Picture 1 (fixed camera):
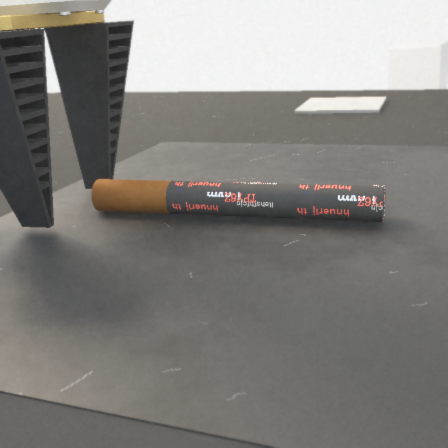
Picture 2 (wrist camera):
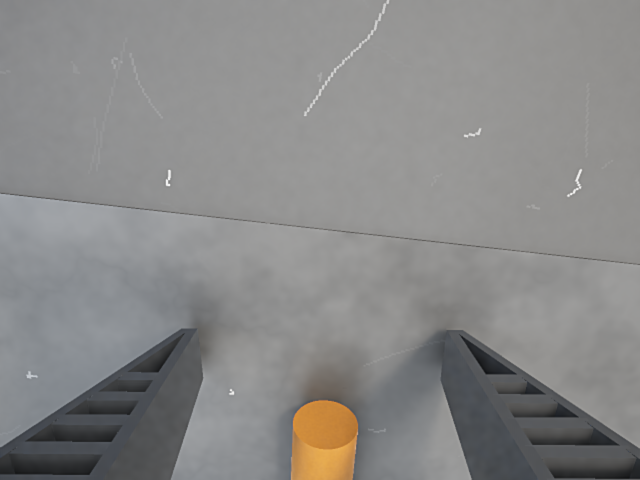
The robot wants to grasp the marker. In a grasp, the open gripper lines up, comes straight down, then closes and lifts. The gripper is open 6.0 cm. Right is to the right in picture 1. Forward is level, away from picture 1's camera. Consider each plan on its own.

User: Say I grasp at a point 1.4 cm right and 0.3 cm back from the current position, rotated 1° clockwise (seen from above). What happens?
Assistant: It's held firmly, and lifts cleanly.

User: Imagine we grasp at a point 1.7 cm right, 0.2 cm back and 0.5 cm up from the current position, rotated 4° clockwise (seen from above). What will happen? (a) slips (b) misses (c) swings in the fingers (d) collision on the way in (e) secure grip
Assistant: e

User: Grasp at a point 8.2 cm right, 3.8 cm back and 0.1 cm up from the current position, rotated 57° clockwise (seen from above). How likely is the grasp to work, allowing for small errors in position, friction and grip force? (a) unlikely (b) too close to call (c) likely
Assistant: a

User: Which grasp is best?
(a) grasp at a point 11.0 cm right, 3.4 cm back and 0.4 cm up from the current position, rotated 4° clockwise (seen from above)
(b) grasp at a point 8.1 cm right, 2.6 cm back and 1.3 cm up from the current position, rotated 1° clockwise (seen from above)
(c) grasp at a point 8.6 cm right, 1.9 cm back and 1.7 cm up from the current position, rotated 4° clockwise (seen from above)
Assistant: (a)

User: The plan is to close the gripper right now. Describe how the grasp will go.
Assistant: The fingers miss it, and close on air.

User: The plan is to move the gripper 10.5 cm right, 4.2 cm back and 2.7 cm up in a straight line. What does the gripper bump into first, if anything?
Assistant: Nothing

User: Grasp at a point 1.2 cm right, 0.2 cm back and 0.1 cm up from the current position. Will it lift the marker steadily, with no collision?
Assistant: Yes

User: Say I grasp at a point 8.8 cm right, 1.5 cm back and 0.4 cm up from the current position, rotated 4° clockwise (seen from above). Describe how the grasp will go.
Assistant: It's held firmly, and lifts cleanly.

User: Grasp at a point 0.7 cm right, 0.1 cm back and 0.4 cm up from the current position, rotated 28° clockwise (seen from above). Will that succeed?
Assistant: No

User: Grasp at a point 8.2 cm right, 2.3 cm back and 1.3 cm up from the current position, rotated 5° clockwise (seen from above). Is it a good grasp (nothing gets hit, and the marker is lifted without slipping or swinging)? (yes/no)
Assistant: no
